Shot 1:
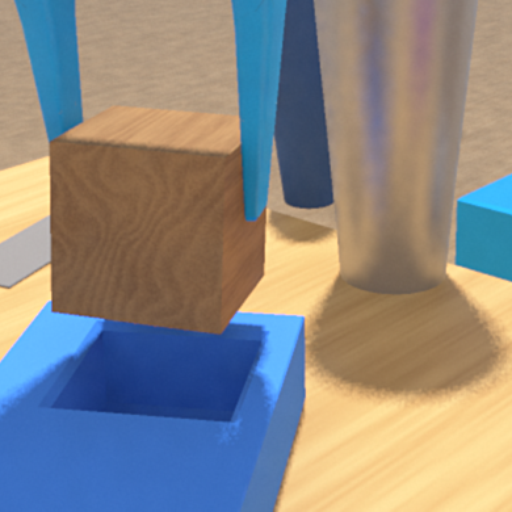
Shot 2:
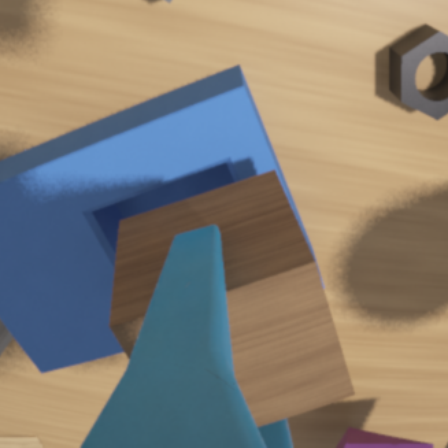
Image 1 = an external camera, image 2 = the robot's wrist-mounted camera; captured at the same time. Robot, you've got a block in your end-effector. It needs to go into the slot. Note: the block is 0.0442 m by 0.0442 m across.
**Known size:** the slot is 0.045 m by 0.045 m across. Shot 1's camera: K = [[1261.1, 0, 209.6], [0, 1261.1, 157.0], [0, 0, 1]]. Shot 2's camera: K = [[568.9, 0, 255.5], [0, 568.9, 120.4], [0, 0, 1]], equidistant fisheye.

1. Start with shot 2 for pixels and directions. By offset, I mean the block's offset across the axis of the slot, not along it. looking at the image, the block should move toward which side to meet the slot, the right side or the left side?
the left side
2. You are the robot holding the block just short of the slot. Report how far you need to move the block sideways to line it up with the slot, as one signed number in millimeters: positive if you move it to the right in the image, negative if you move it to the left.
-11 mm
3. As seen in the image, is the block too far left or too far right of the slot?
Too far right
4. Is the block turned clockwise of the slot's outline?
Yes.
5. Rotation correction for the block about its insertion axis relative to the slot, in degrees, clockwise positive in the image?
-4
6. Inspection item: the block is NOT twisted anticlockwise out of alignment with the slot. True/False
True
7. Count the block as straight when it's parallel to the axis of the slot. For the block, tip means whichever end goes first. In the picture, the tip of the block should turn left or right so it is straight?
right
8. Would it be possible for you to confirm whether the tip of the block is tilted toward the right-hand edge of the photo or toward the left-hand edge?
It is tilted toward the left-hand edge.
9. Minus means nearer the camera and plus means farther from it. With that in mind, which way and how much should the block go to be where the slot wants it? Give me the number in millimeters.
+7 mm
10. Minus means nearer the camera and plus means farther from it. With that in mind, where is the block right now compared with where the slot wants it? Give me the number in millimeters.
-7 mm
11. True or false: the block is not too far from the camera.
True
